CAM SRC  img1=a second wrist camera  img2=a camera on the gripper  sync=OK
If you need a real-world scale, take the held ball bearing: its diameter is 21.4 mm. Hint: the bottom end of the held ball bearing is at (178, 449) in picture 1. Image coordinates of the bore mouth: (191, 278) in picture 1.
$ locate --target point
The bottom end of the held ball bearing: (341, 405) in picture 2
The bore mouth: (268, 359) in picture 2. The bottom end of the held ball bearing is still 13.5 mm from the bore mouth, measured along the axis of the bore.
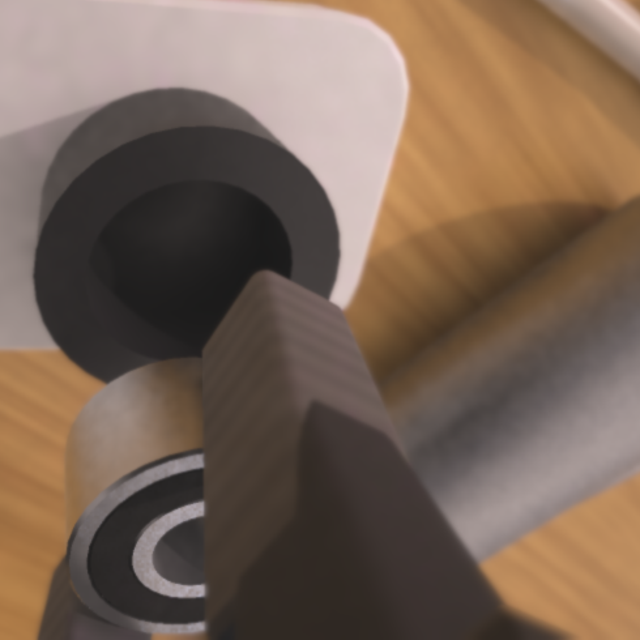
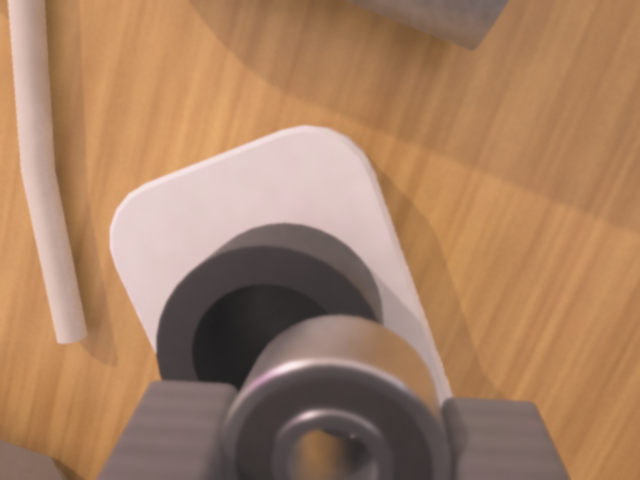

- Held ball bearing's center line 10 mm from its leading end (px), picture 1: (201, 543)
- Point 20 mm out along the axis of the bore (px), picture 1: (238, 409)
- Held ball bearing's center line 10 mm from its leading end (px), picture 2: (332, 463)
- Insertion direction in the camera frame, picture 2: [0.10, -0.22, 0.97]
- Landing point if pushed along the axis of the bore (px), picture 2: (346, 352)
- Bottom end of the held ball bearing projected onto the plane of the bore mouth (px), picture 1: (159, 360)

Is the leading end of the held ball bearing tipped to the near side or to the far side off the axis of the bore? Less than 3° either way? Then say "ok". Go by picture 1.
ok

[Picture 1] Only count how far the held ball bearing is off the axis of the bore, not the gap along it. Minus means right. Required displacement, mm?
-6 mm

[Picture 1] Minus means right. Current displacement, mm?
6 mm

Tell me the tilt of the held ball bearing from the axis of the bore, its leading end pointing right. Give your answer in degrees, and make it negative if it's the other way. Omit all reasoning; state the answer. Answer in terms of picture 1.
-1

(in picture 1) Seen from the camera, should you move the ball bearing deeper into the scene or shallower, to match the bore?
Shallower

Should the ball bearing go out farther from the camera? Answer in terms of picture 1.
No

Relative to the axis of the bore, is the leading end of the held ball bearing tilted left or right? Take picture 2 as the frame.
Right
